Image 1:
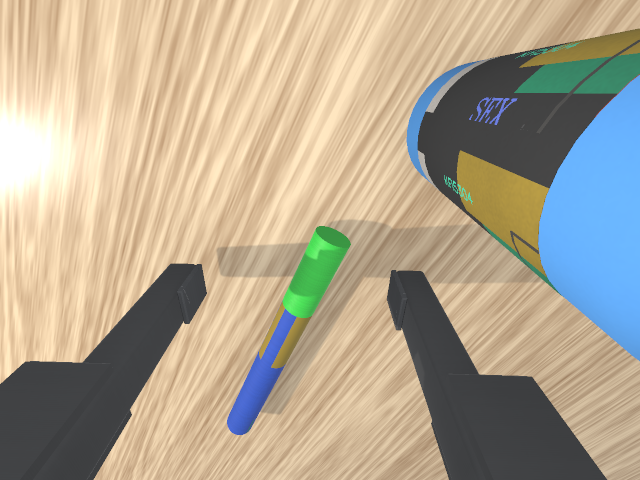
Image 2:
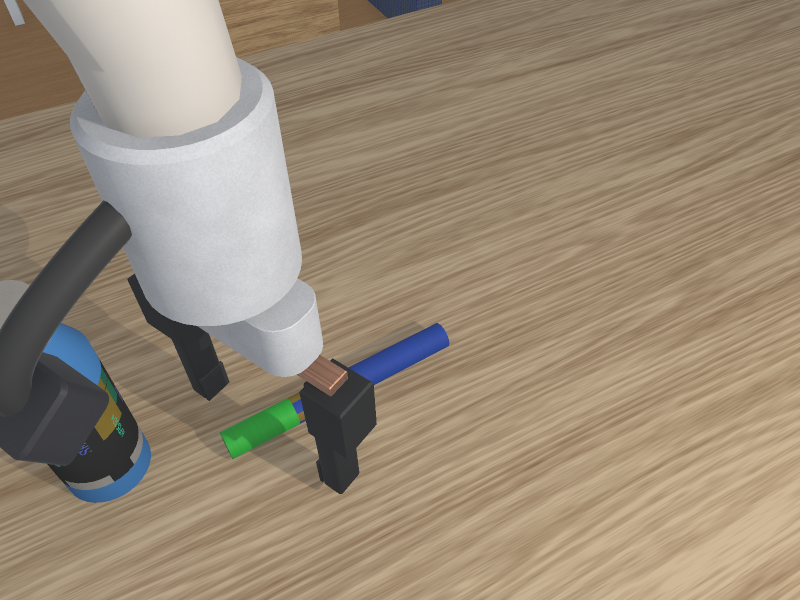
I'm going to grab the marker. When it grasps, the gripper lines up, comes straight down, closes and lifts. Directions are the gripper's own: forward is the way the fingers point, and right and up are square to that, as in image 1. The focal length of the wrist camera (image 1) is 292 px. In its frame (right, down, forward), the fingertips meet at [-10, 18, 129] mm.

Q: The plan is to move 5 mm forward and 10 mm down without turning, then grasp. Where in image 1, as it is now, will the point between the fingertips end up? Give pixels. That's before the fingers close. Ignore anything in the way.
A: [296, 293]

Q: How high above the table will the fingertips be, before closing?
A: 7 mm

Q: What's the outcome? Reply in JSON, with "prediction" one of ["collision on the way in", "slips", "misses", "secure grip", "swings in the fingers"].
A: {"prediction": "secure grip"}

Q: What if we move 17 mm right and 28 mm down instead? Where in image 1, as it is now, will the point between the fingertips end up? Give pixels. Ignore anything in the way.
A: [331, 331]

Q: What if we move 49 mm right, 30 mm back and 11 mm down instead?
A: [425, 358]

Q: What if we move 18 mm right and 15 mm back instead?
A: [338, 305]

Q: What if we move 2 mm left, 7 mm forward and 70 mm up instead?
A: [291, 104]

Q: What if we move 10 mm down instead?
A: [296, 300]
